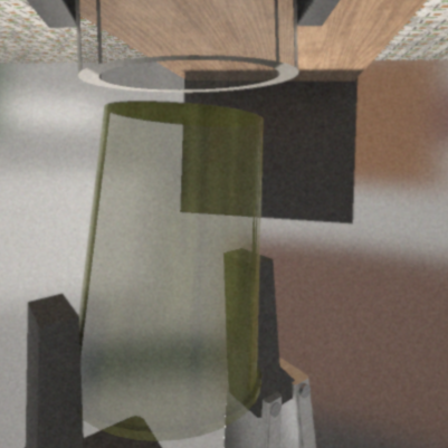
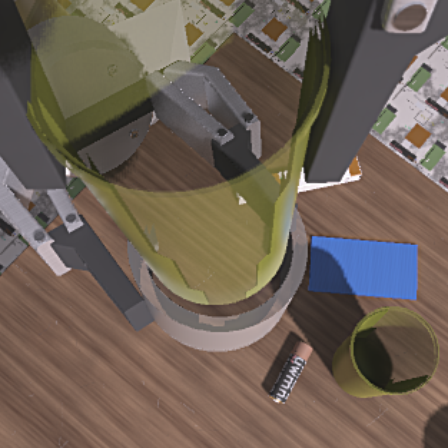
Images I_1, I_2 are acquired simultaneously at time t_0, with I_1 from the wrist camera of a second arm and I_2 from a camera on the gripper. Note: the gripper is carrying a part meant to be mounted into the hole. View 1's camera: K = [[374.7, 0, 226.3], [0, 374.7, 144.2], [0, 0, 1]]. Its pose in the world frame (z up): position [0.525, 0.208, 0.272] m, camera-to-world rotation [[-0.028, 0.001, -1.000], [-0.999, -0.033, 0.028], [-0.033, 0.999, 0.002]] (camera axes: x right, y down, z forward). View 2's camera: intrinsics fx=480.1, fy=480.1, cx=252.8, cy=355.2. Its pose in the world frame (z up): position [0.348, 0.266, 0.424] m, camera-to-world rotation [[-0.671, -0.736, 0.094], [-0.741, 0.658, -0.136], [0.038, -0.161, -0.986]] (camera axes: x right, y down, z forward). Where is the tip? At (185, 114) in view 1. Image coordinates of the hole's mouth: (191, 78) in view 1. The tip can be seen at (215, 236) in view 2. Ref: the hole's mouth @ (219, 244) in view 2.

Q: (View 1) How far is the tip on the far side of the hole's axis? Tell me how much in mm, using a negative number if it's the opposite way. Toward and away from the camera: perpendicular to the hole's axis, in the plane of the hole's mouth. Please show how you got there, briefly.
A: View 1: tip at (185, 114), hole at (191, 78)
View 2: tip at (215, 236), hole at (219, 244)
Let g be the gap along the axis, d the offset away from view 1's camera, and s the offset to the right in view 1
s ≈ -2.4 mm
In view 1 it looks 11.5 mm out along the axis: 0.99 g + 0.16 d = 11.5
In view 2 it looks 2.7 mm out along the axis: 0.41 g - 0.72 d + 0.56 s = 2.7
Solving: g = 11.5 mm, d = 0.9 mm
So: 0.9
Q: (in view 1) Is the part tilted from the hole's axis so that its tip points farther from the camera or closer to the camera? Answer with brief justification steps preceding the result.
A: Tip at (185, 114)
50 mm back along its center line: (174, 271)
If it were straight, that would be at (190, 267)
The difference has a component of 3.3 px closer to the camera
At about 1.07 px/mm, that's 3.3 / 1.07 = 3.1 mm
Its rear end leans asin(3.1 / 50) = 4° that way, so its tip points farther from the camera
So: Farther
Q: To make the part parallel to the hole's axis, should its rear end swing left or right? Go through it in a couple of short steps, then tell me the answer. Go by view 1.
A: Tip at (185, 114)
50 mm back along its center line: (174, 271)
If it were straight, that would be at (190, 267)
The difference has a component of 16.3 px left
At about 3.13 px/mm, that's 16.3 / 3.13 = 5.2 mm
Its rear end leans asin(5.2 / 50) = 6° that way, so its tip points right
So: Right
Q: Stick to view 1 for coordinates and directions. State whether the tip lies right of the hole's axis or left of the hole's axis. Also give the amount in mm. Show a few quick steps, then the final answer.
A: Tip at (185, 114), hole at (191, 78)
Gap along the axis ≈ 11.5 mm
Pushed straight in, it lands at (184, 79)
Its miss has a component of 7.4 px left
Scale that way ≈ 3.11 px/mm
Offset = 7.4 / 3.11 = 2.4 mm
So: Left, 2.4 mm
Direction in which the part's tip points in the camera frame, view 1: [0.07, -1.00, 0.05]
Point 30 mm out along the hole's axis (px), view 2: (221, 205)
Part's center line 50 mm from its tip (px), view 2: (196, 151)
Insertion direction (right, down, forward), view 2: [-0.10, 0.19, 0.98]
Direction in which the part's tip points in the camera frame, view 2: [0.02, 0.18, 0.98]
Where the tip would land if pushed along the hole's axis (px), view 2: (215, 249)
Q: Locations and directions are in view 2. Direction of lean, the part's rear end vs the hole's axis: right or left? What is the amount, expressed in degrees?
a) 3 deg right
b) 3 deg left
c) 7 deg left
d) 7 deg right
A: c
